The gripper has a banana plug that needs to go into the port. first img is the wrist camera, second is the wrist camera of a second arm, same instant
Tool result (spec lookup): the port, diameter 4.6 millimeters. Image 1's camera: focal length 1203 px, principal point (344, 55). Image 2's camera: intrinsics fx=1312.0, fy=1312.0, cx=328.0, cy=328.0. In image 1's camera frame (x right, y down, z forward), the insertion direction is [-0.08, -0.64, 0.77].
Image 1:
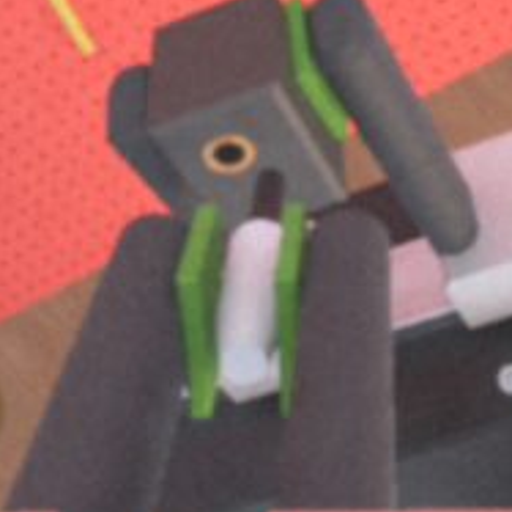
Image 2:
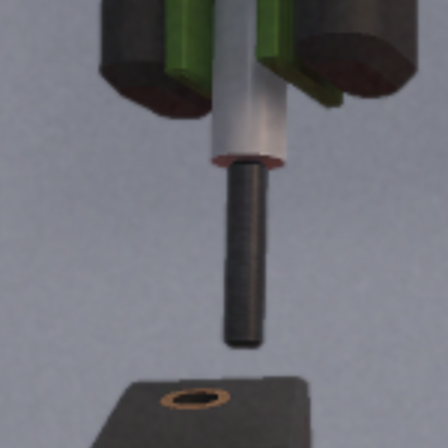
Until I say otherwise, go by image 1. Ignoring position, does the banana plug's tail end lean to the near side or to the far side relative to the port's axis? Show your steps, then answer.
If it were straight, the banana plug would be seen about 45° from end-on
It's seen about 27° from end-on
Its tail end leans 45 - 27 = 18° to the near side, so its leading end points to the far side
So: Near side

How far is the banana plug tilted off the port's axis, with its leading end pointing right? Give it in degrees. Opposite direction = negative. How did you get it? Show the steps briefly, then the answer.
Leading end at (270, 179)
30 mm back along its center line: (253, 303)
If it were straight, that would be at (279, 370)
The difference has a component of 25.0 px left
At about 9.05 px/mm, that's 25.0 / 9.05 = 2.8 mm
Its tail end leans asin(2.8 / 30) = 5° that way, so its leading end points right
So: 5
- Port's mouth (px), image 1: (229, 154)
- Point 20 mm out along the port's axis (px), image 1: (229, 268)
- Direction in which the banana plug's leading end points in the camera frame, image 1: [0.01, -0.35, 0.94]
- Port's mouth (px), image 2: (195, 399)
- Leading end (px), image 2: (243, 348)
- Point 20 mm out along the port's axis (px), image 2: (181, 195)
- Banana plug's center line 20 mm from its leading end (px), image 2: (248, 142)
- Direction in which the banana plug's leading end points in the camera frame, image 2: [-0.02, 0.99, -0.10]
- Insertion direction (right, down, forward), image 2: [0.04, 0.97, 0.24]
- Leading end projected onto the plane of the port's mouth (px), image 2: (246, 402)
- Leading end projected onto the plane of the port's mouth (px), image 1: (269, 150)

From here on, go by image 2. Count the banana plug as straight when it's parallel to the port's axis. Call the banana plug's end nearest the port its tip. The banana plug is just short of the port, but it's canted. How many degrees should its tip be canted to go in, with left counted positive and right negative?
-5°

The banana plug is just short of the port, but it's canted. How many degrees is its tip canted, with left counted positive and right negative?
+5°
